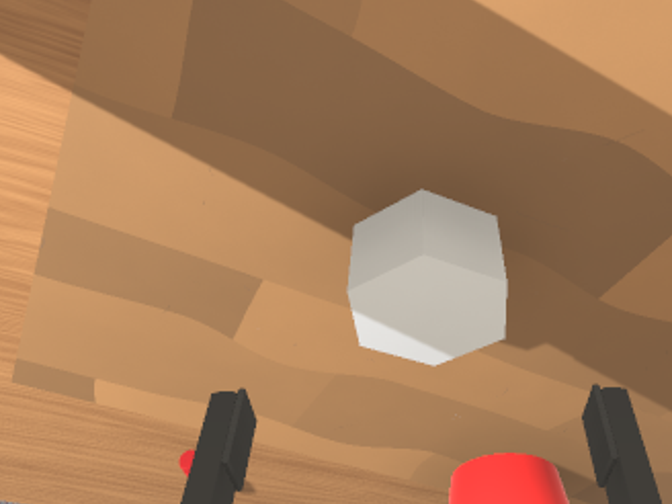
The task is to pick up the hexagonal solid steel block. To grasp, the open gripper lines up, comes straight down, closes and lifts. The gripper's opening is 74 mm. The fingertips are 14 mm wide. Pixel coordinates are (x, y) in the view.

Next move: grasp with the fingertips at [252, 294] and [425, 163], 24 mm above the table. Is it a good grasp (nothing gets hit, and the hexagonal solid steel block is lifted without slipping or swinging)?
No.
